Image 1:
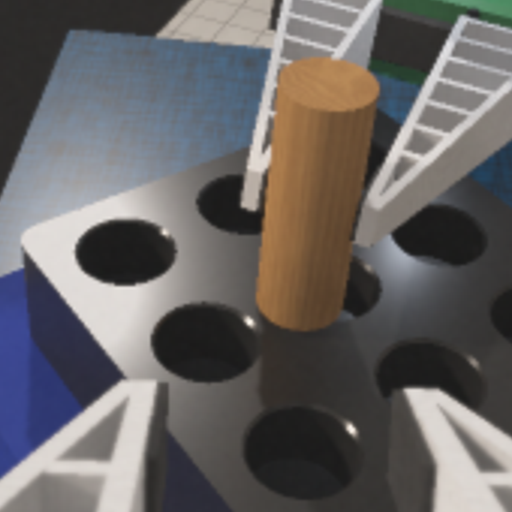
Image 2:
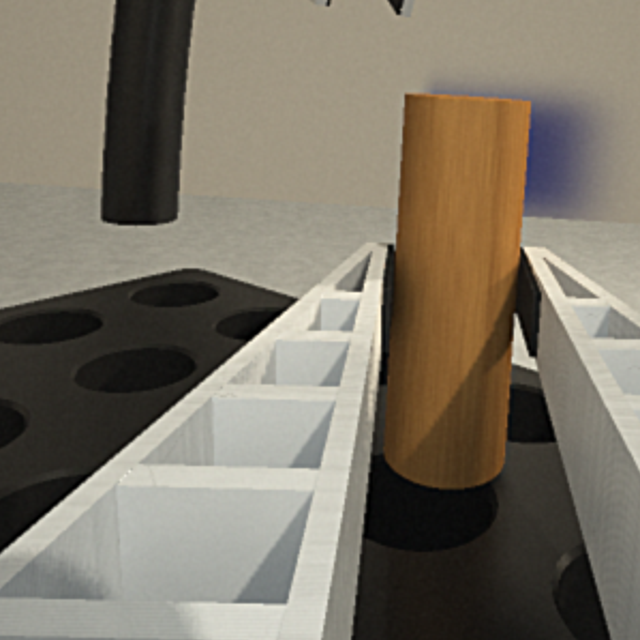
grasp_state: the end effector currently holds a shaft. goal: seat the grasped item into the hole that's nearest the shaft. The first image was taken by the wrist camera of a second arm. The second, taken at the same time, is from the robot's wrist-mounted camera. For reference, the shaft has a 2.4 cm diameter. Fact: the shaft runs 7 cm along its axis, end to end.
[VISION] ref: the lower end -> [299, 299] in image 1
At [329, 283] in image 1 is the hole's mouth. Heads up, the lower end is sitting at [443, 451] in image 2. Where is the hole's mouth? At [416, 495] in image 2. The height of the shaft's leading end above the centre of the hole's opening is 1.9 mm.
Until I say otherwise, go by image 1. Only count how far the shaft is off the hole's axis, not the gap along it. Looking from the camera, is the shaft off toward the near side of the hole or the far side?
Near side
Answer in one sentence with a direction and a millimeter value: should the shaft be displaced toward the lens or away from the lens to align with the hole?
It should be displaced 10.3 mm away from the lens.
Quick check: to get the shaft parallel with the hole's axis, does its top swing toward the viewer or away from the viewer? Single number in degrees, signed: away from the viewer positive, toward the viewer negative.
-1
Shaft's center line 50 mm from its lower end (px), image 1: [319, 152]
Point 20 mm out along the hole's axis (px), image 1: [337, 230]
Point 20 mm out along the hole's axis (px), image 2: [423, 387]
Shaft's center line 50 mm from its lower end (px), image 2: [460, 203]
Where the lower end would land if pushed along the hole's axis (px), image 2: [443, 460]
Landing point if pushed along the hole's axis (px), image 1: [298, 304]
